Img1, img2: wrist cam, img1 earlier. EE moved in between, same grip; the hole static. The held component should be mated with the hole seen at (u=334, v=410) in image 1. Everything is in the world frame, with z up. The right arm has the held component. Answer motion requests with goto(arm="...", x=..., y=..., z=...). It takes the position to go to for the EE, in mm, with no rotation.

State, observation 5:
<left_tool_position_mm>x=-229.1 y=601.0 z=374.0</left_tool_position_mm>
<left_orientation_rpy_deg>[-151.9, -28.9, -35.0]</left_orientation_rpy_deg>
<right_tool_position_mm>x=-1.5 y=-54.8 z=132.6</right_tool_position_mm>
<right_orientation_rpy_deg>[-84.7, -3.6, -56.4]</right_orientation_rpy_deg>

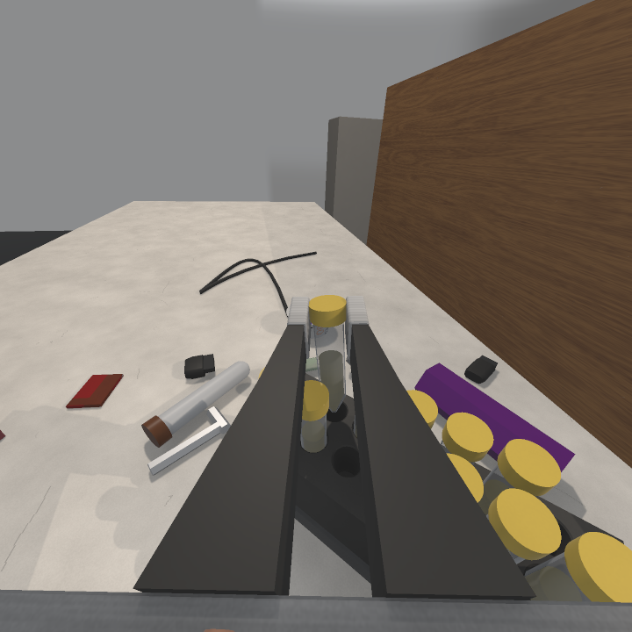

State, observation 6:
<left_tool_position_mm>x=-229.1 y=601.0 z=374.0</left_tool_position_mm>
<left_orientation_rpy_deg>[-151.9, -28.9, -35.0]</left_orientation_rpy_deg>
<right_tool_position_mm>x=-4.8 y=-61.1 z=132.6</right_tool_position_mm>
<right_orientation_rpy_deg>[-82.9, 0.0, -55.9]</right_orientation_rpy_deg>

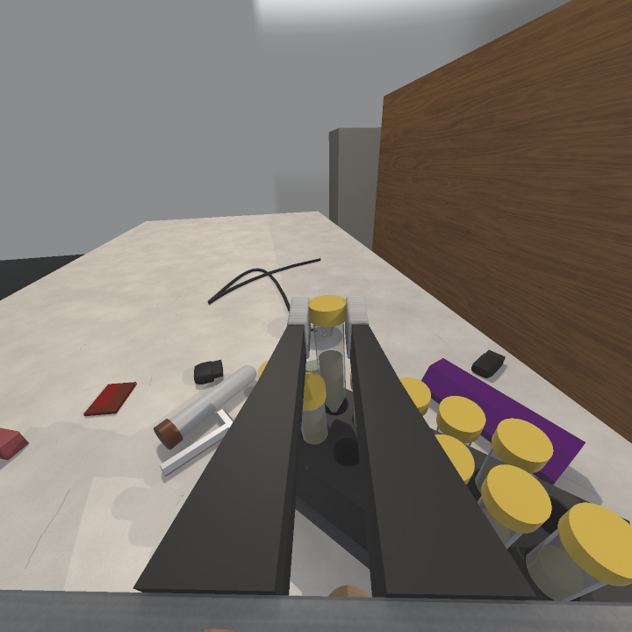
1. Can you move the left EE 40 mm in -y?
goto(arm="left", x=-229.1, y=561.0, z=374.0)
